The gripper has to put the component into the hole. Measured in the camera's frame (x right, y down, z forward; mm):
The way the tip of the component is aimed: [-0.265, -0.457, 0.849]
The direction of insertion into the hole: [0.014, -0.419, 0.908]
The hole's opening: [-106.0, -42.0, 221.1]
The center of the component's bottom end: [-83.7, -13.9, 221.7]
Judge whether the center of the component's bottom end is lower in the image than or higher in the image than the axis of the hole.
lower

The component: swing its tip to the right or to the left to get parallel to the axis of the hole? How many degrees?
right, 16 degrees

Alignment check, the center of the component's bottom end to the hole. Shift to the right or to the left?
left

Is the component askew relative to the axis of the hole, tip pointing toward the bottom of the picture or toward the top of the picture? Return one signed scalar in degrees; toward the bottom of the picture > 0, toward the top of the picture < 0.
-3
